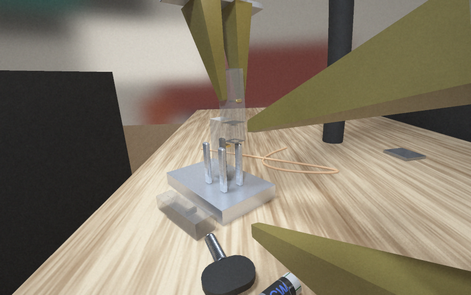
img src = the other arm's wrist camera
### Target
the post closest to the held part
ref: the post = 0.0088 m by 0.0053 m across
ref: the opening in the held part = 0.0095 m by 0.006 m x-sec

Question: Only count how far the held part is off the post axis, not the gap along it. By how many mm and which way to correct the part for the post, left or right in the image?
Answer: 3.8 mm right

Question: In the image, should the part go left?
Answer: No

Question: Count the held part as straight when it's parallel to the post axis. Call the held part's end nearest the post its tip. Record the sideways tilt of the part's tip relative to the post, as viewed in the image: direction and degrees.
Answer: Right, 2°

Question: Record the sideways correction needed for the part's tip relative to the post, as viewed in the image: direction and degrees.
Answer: Left, 2°
